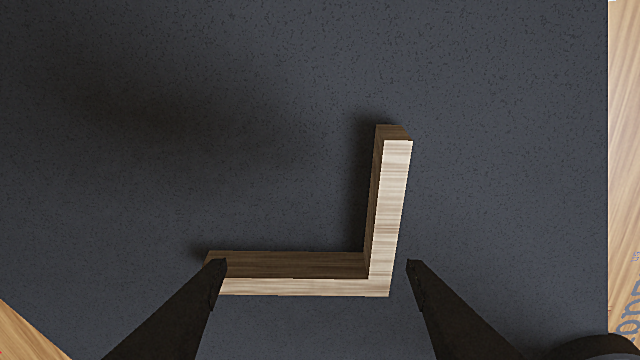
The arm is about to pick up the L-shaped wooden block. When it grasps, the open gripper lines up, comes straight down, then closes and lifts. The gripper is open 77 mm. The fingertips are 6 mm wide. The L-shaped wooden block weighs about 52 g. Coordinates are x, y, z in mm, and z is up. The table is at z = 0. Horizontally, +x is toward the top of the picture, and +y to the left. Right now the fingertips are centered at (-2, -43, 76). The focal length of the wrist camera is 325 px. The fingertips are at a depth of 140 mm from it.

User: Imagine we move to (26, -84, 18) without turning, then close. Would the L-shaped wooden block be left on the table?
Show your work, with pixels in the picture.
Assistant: Open fingertips: (322, 151) and (462, 152)
Their height above the table: 18 mm
Way in: clear.
The fingers overlap it by 9 mm from their tips.
Width at the pads: 14 mm
Once gripped, the pads press on it head-on.
Weight: about 52 g
Center of mass: (331, 245), 75 mm horizontally from the middle of where it's gripped
The pads can hold that.
Answer: No.

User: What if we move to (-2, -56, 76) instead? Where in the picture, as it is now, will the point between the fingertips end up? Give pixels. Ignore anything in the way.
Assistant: (347, 263)

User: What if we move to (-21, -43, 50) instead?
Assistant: (317, 258)

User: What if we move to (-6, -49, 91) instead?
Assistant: (330, 298)

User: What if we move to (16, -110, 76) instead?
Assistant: (482, 228)
